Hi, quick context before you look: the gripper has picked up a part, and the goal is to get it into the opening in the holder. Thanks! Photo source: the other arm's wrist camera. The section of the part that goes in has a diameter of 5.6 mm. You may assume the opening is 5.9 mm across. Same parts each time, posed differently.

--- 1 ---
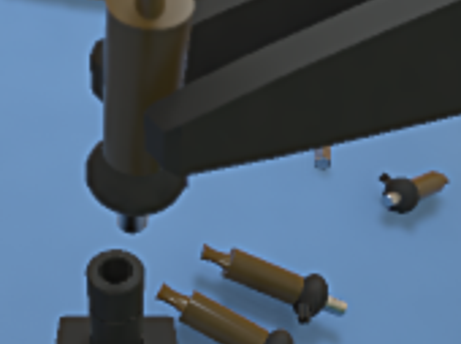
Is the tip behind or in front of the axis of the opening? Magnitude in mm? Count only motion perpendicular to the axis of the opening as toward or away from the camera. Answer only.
4.2 mm behind
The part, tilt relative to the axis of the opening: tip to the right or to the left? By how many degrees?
2 degrees left

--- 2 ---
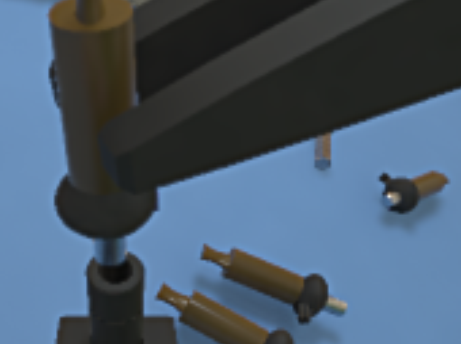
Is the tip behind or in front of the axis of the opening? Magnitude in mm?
1.2 mm in front
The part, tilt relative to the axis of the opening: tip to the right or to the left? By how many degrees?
2 degrees right

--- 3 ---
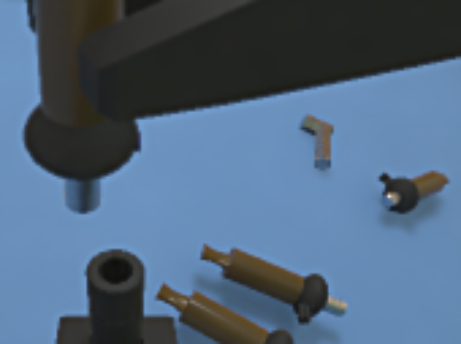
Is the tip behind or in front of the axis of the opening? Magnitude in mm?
2.6 mm in front
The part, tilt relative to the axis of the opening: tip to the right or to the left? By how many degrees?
2 degrees left

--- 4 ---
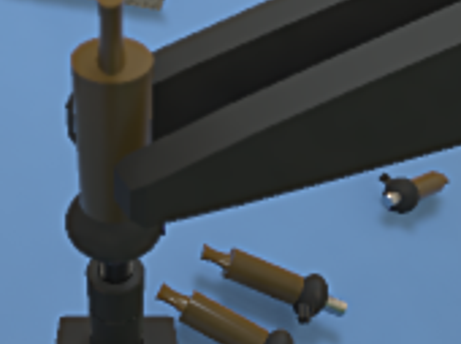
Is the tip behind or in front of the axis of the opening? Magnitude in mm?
0.1 mm in front
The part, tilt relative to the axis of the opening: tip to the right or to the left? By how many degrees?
0 degrees

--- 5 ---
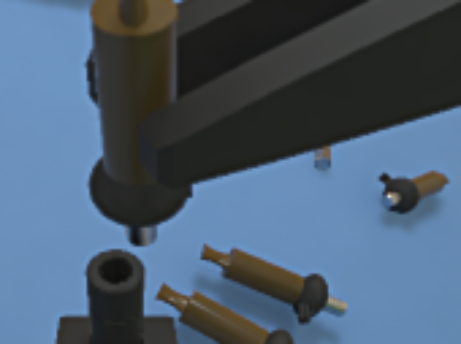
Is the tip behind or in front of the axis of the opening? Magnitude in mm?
2.3 mm behind
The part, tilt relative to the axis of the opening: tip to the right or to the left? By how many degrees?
2 degrees right

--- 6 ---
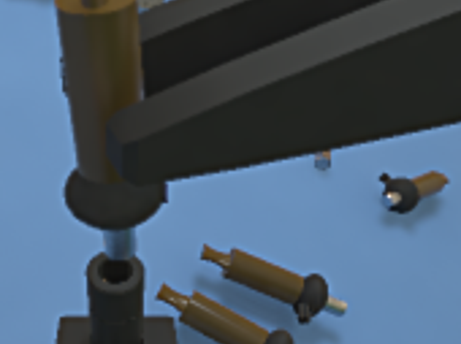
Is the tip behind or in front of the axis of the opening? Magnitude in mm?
0.6 mm in front
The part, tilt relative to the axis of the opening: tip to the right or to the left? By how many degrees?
4 degrees right

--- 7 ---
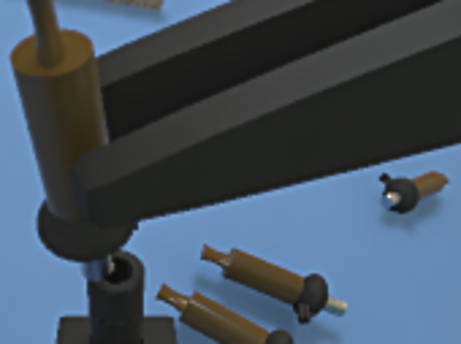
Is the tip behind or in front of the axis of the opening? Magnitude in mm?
1.4 mm in front
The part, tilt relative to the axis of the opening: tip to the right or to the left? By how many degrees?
6 degrees right

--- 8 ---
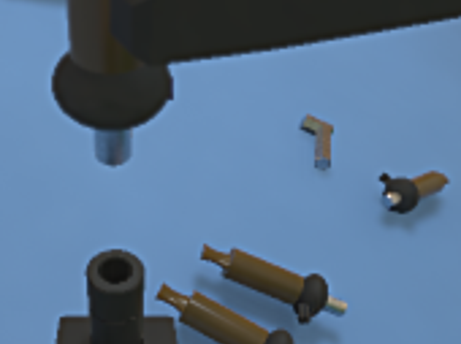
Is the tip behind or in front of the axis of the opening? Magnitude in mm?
0.0 mm
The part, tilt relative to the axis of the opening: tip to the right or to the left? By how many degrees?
0 degrees
